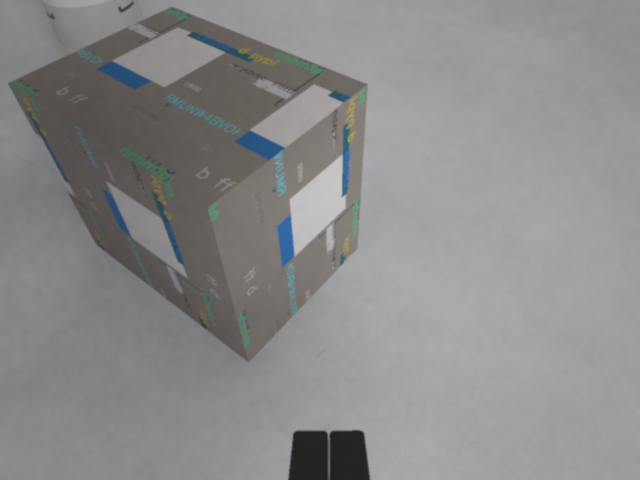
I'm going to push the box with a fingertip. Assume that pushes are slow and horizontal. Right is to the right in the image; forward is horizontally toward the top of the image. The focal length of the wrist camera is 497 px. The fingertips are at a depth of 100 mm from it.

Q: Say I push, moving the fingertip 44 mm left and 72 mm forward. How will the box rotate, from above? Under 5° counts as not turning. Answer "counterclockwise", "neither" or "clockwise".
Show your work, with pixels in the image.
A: The push goes from [328, 444] to [179, 196].
In the image, it goes mostly up.
The center of mass is at [208, 178]. Projected to the push's height, it's at [207, 173].
The push's line passes left of the center of mass.
Pushing up, left of the center of mass, turns it clockwise.
Answer: clockwise

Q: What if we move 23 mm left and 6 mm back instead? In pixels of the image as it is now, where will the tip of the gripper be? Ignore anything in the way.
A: [210, 476]

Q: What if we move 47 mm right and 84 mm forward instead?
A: [476, 167]

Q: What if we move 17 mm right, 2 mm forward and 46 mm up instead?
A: [456, 308]

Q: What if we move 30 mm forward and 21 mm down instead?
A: [327, 359]
